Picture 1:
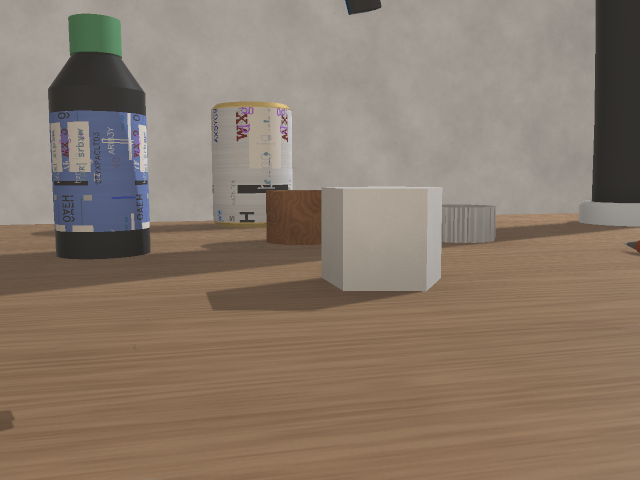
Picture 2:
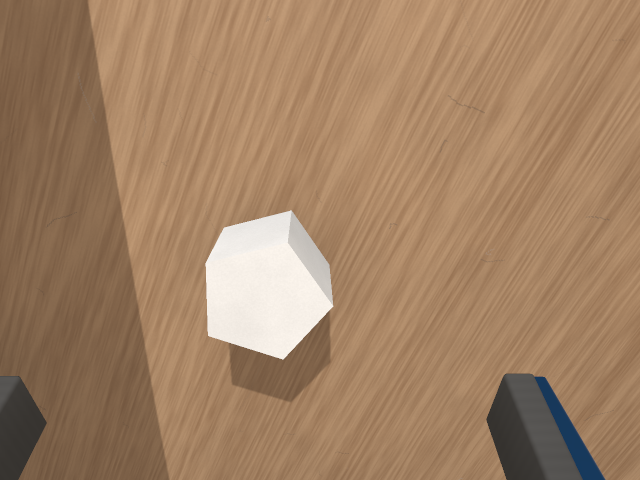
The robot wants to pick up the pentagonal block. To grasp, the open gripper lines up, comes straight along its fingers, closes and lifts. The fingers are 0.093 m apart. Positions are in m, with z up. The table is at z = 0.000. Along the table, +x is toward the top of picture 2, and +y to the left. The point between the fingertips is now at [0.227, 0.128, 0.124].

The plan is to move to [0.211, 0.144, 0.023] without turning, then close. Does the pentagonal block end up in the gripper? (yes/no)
yes
